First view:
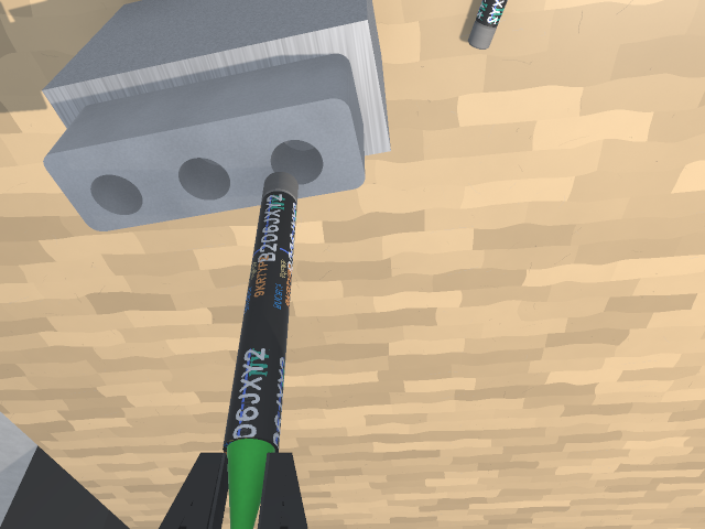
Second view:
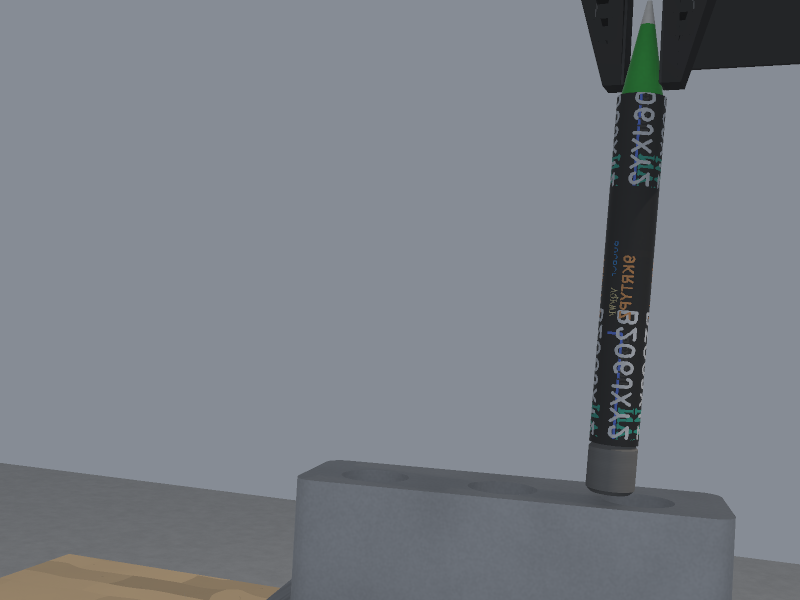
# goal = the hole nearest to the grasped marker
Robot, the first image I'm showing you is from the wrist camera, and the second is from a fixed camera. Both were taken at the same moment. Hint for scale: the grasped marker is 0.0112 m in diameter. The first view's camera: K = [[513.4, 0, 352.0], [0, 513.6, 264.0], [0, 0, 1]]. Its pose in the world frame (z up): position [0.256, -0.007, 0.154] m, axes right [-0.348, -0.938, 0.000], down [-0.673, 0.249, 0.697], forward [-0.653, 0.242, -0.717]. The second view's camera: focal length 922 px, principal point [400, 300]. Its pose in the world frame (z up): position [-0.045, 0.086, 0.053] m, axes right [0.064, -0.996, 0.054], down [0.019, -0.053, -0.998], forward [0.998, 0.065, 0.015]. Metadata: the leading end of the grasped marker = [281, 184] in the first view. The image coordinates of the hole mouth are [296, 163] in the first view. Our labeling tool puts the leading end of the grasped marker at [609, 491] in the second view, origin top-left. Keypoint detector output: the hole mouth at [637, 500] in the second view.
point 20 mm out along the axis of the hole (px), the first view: [291, 200]
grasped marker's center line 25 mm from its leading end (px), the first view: [275, 234]
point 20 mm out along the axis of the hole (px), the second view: [641, 415]
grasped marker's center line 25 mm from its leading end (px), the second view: [618, 383]
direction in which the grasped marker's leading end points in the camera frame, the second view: [-0.08, 1.00, 0.00]
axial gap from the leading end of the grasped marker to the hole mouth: 2.3 mm
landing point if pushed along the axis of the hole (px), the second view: [609, 501]
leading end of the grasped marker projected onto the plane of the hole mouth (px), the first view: [282, 180]

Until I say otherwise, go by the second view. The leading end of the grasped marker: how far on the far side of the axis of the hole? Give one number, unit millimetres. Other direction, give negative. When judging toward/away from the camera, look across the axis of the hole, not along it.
-5.6

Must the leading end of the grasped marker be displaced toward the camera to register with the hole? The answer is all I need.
no

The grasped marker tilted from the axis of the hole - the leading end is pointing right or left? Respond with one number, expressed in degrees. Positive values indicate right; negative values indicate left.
-2

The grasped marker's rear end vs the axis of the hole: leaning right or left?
right

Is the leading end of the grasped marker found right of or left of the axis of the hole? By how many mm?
6.4 mm left

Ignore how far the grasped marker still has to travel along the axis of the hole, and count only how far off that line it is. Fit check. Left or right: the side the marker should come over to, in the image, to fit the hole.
Right
